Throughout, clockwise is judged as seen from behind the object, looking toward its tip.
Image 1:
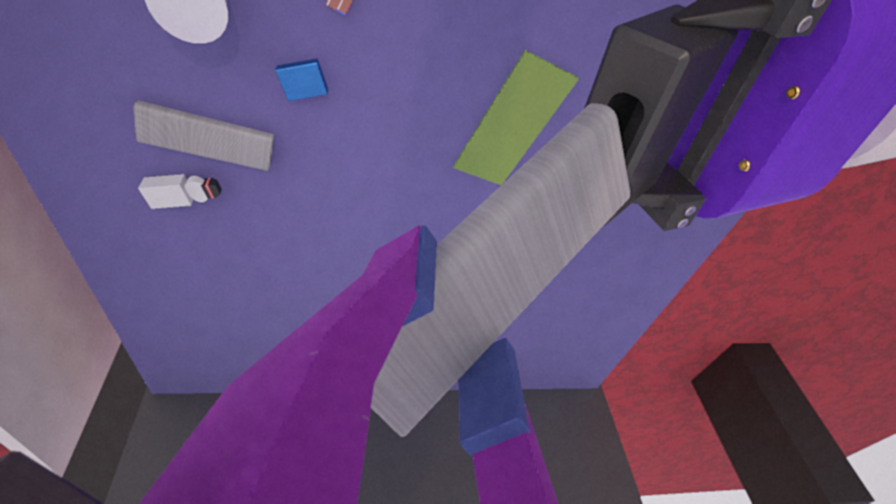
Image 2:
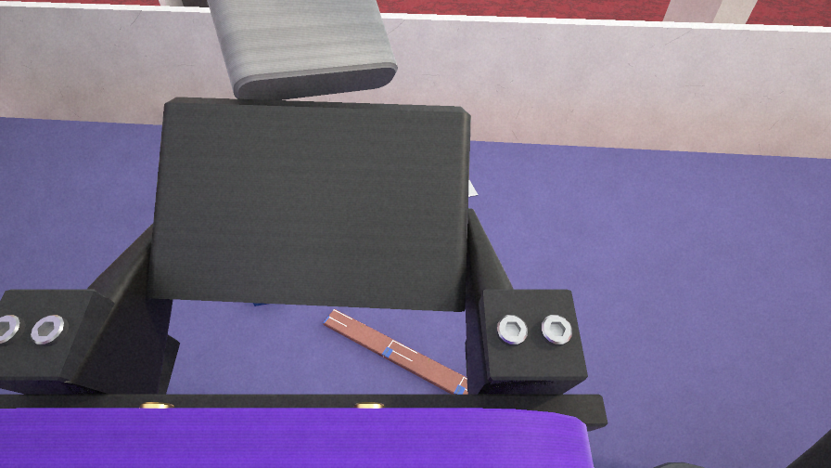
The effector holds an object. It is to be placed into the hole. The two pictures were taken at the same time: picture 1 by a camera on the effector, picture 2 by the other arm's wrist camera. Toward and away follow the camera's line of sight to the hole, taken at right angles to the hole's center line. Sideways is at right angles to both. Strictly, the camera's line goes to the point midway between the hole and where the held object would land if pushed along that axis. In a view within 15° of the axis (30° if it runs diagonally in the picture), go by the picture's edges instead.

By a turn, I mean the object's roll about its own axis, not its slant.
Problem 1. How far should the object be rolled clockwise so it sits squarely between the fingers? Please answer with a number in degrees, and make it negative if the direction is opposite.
-16
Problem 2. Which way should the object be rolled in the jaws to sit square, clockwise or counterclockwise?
counterclockwise
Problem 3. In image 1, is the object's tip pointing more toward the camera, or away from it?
away
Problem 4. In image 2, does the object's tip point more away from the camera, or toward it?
toward
